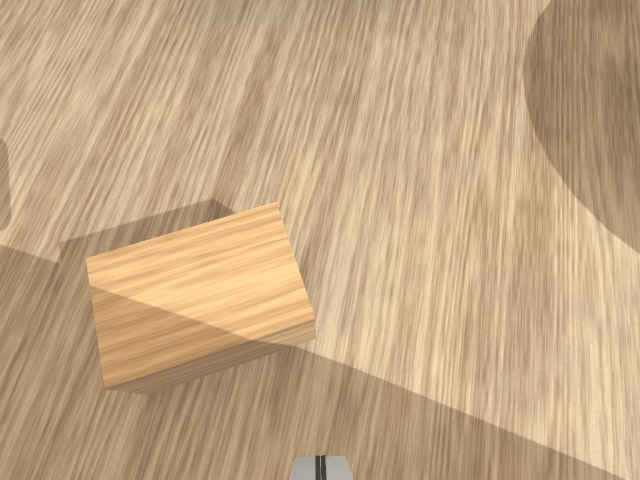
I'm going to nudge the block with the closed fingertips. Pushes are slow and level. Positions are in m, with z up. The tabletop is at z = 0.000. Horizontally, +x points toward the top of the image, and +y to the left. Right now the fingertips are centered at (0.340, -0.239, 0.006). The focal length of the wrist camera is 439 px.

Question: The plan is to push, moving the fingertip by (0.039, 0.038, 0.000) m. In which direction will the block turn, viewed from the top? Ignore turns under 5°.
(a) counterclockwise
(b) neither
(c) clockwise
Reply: c
